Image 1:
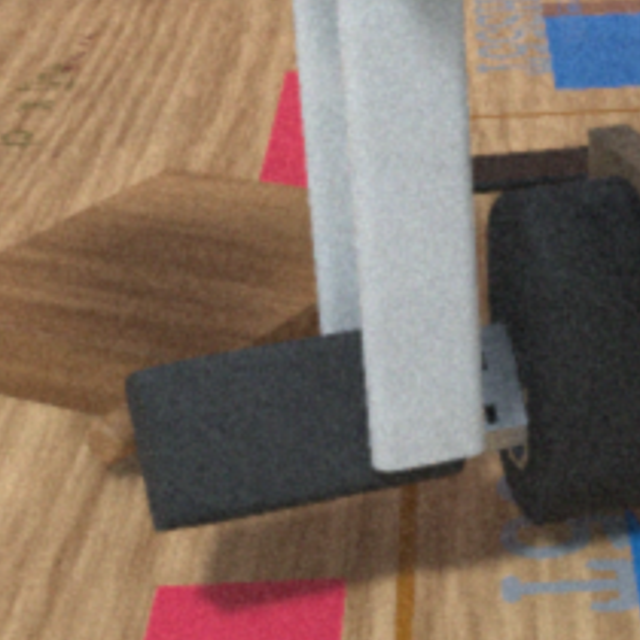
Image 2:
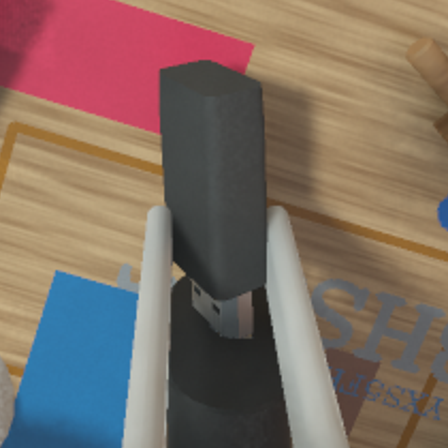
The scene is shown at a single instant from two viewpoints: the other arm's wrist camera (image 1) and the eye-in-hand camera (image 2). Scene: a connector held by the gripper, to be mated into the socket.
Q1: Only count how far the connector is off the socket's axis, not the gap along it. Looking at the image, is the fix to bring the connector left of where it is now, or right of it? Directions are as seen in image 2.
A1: The fix is to bring it right.
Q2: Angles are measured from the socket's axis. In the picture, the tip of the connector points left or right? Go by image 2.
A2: right
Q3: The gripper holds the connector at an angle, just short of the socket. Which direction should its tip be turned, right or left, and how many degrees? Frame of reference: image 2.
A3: Left, 3 degrees
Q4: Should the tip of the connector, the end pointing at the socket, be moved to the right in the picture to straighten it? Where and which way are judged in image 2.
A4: No
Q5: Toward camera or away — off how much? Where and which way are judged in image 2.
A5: 3.7 mm toward the camera.
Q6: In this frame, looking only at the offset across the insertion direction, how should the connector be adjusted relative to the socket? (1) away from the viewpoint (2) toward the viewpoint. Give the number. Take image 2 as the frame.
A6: 1
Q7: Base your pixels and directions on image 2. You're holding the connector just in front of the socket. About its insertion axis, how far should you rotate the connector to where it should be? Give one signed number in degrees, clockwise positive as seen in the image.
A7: +29°
